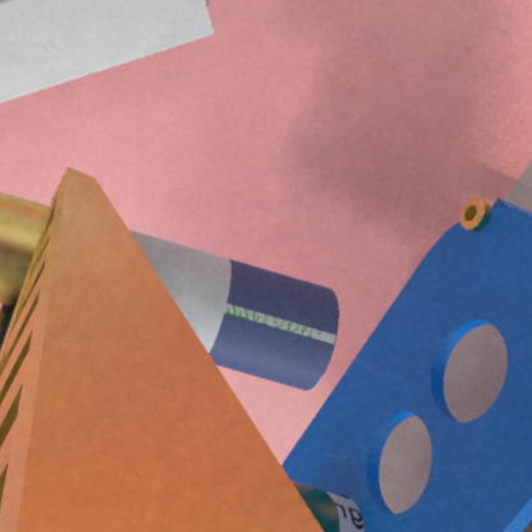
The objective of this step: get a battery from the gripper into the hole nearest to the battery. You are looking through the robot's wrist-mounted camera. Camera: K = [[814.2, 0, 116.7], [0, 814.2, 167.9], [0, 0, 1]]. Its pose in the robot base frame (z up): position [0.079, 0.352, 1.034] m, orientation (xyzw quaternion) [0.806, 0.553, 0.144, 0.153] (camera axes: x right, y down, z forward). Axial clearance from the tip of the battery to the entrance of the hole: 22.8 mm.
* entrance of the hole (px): [466, 369]
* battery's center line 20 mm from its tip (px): [179, 299]
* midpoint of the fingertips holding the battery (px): [44, 248]
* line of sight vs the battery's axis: 71°
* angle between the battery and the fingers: 94°
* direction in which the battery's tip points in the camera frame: [0.96, 0.28, 0.05]
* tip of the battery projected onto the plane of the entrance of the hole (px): [453, 389]
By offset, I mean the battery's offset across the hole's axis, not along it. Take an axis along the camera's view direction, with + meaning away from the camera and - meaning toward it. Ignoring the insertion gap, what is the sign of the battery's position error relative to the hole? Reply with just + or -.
+
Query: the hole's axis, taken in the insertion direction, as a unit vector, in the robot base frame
[0.71, 0.70, 0.00]
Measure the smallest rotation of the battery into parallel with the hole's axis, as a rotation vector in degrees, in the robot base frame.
[-5, 5, -9]
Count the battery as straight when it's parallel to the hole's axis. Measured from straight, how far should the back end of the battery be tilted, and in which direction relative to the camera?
11°, toward the camera
